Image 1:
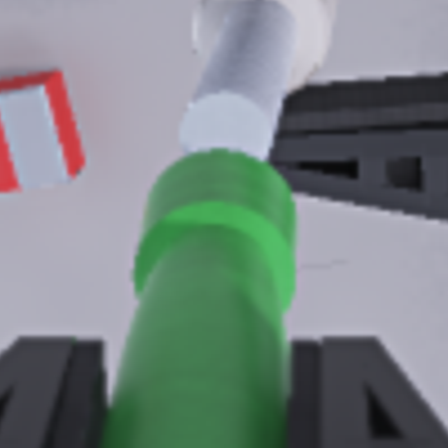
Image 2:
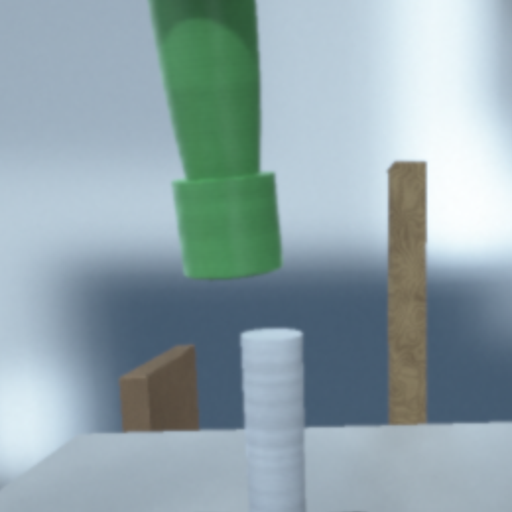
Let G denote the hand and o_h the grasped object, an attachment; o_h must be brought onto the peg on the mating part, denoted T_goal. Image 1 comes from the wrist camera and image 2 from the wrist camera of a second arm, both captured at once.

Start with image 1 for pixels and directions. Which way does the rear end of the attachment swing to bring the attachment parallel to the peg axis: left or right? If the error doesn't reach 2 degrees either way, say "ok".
left
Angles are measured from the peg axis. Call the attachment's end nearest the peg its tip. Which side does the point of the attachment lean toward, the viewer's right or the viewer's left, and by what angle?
The viewer's left, 5°
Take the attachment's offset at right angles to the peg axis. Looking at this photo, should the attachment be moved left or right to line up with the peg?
It should be moved left.
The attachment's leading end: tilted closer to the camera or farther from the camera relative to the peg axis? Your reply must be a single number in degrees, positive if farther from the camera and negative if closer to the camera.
-2
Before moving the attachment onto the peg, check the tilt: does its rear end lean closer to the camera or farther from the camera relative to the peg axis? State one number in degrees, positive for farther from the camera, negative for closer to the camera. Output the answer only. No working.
2
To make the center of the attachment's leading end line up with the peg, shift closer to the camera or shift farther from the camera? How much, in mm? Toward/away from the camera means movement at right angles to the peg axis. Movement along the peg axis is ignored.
4.0 mm closer
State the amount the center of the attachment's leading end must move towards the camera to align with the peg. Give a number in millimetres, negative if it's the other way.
4.0
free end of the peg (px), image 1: (225, 136)
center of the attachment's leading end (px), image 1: (220, 218)
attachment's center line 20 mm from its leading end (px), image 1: (209, 330)
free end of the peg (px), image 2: (271, 334)
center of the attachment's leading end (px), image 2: (234, 270)
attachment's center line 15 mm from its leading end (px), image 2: (219, 141)
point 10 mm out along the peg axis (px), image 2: (268, 253)
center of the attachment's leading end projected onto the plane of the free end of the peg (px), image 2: (237, 334)
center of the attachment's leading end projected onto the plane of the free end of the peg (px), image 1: (230, 185)
